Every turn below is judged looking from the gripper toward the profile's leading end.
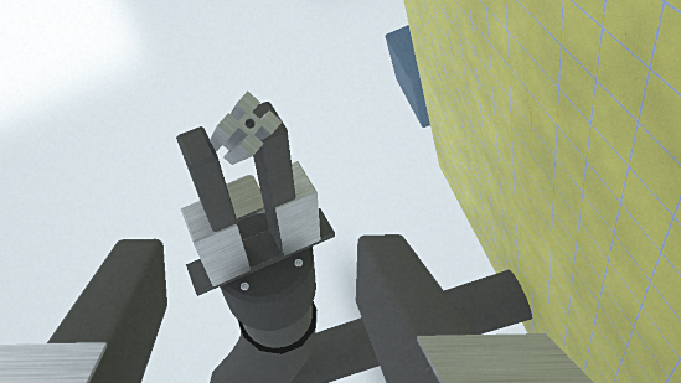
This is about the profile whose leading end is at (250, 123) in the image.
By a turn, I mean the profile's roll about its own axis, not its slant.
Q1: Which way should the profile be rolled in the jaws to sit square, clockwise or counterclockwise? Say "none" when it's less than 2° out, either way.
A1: Counterclockwise
